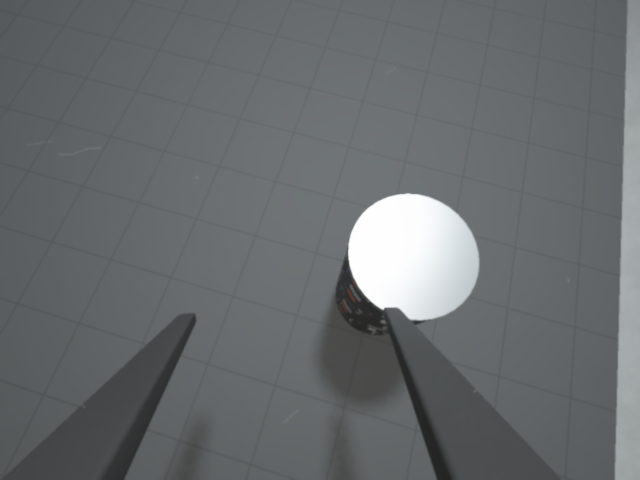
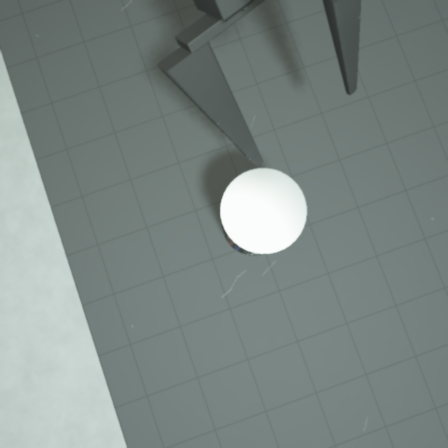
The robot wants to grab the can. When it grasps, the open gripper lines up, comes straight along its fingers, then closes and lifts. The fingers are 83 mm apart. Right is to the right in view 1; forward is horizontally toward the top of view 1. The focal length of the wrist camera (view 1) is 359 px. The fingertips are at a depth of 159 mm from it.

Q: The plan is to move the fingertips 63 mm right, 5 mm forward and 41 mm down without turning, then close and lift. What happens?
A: It slips out as the fingers close.
